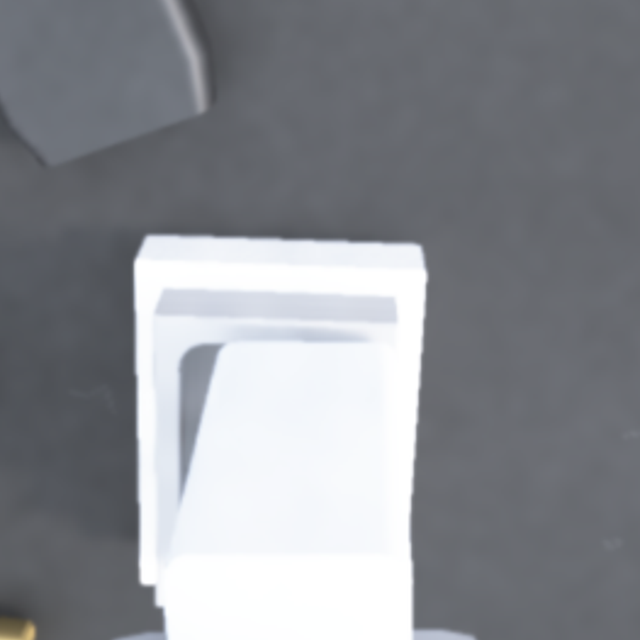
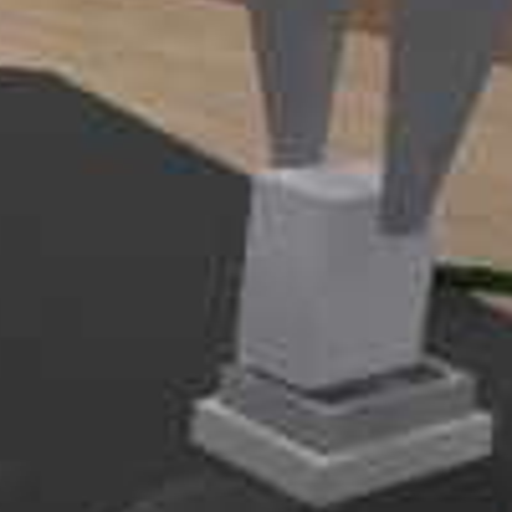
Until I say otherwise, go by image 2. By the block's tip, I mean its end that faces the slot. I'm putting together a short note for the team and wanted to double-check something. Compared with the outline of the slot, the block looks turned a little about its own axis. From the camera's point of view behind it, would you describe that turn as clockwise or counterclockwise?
Counterclockwise
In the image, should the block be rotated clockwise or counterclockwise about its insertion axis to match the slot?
clockwise
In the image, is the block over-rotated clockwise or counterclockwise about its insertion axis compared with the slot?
counterclockwise
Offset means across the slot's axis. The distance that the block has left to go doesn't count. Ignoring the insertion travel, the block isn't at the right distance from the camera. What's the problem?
It's too far from the camera.
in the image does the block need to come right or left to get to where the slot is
right
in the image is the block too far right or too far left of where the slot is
too far left
